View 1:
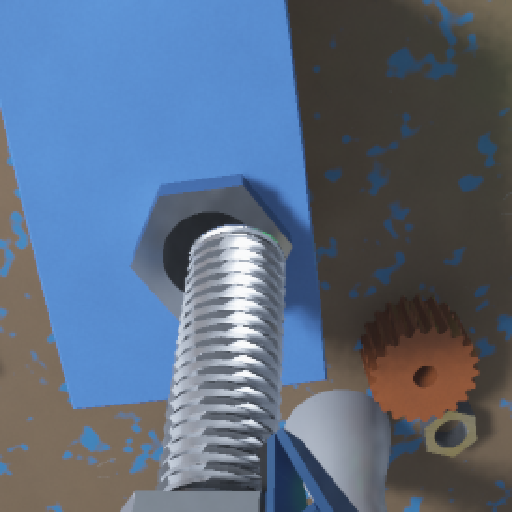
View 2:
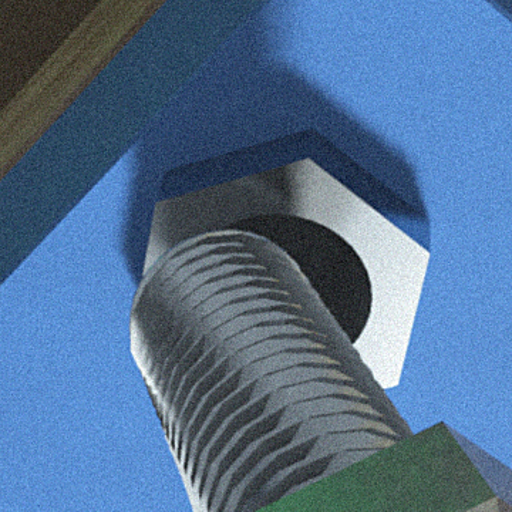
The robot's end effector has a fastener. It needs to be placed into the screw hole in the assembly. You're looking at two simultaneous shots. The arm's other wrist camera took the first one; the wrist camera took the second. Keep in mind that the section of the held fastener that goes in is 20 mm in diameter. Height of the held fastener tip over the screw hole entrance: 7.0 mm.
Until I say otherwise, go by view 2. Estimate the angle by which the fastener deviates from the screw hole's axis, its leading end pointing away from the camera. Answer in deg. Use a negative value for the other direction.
13
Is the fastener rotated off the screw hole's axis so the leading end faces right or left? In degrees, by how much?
16 deg left
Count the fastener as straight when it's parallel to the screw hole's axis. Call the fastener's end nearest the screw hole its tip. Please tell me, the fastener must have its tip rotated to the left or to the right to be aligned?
To the right.
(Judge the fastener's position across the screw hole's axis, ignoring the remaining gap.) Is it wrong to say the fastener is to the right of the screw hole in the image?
Yes
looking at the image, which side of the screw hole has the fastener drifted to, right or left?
left
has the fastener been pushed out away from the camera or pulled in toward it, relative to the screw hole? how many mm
pulled in toward the camera, 1.1 mm
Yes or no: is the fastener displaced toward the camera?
Yes
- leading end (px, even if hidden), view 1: [237, 257]
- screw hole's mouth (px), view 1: [210, 256]
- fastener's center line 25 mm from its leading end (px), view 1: [229, 353]
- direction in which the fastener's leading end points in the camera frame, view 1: [0.09, -0.67, 0.74]
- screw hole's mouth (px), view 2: [279, 295]
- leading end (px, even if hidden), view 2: [218, 313]
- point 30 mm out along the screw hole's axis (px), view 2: [253, 469]
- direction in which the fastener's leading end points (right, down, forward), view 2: [-0.32, -0.21, 0.93]
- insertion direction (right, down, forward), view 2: [0.00, -0.37, 0.93]
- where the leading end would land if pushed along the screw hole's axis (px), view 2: [225, 278]
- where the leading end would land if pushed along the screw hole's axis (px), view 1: [236, 243]
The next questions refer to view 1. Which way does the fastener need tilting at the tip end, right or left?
Left
